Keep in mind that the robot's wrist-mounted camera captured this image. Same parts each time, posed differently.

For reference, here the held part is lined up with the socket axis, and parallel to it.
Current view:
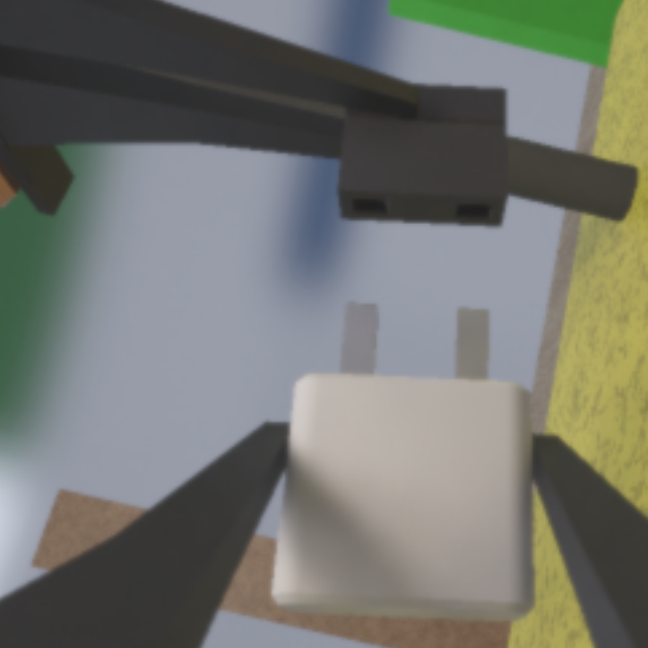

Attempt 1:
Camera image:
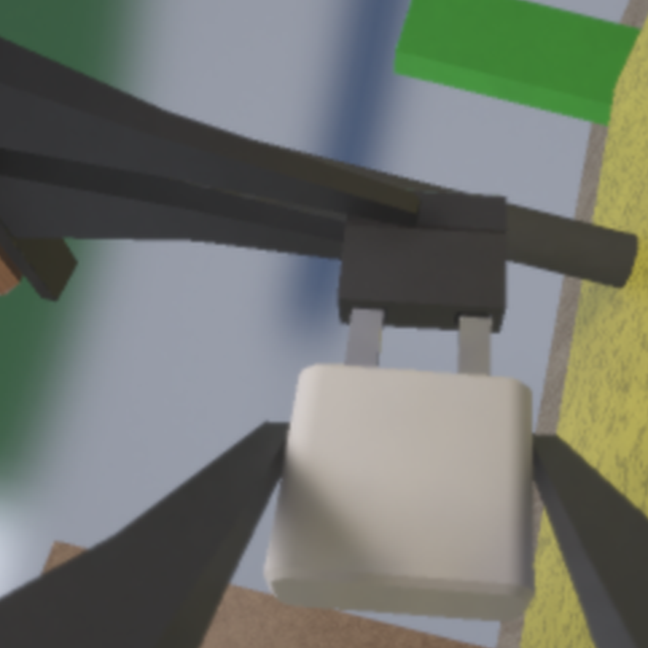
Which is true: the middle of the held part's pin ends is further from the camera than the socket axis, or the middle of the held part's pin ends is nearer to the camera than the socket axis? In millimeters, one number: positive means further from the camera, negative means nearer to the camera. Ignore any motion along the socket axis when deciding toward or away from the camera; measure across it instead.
-5.5
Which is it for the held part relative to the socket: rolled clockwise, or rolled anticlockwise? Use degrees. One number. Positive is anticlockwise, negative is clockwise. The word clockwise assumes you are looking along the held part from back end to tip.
0.0
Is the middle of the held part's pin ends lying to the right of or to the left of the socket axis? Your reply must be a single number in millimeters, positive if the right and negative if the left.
0.2
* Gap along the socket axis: 3.4 mm

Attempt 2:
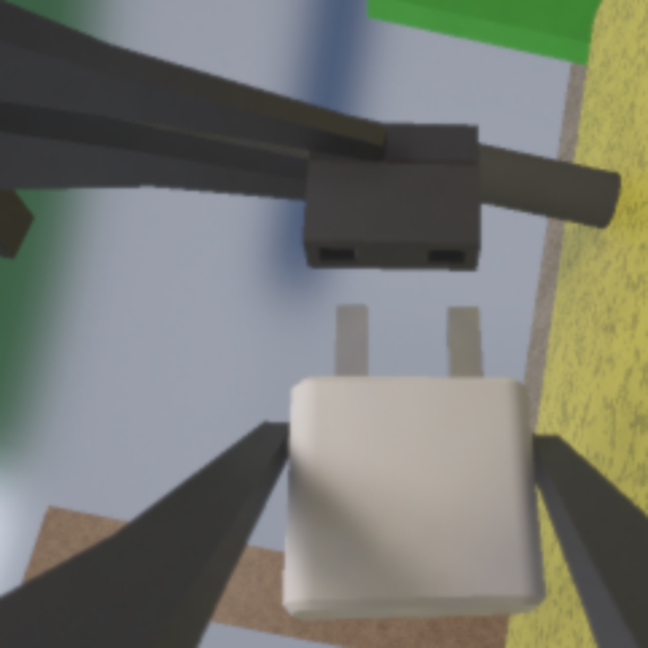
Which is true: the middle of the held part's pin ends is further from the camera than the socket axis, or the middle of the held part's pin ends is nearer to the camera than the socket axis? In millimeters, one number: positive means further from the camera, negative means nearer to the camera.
2.9
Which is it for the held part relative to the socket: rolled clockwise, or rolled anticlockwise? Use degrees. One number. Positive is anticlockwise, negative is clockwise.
-2.7
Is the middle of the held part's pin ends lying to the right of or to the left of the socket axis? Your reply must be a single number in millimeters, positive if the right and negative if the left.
3.2
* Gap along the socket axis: 10.5 mm

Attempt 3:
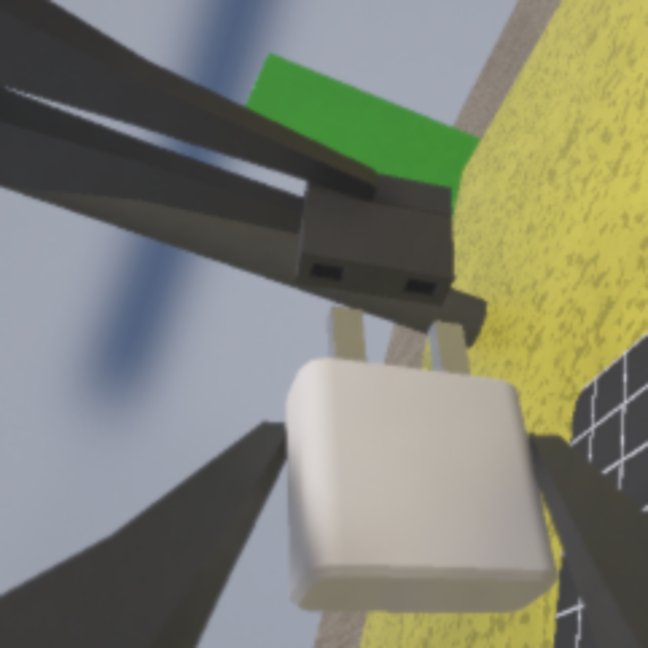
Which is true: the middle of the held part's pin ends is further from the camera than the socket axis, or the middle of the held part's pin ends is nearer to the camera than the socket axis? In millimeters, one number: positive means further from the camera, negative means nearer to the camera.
-9.8
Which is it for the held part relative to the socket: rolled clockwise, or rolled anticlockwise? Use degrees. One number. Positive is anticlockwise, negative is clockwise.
-5.9
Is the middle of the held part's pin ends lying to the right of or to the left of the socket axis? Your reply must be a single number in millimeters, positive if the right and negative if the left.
4.7
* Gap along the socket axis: 18.1 mm
